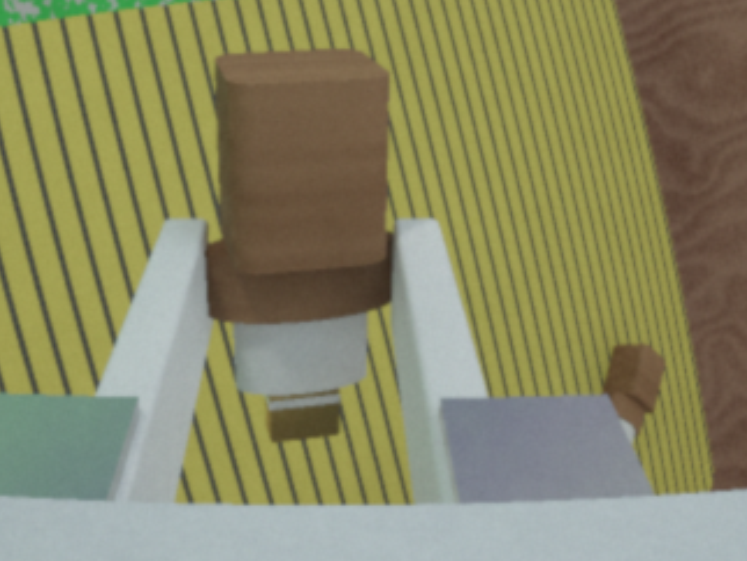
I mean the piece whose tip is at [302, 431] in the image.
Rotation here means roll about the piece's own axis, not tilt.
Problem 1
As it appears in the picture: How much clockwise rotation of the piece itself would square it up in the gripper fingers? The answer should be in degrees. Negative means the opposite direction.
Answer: 13
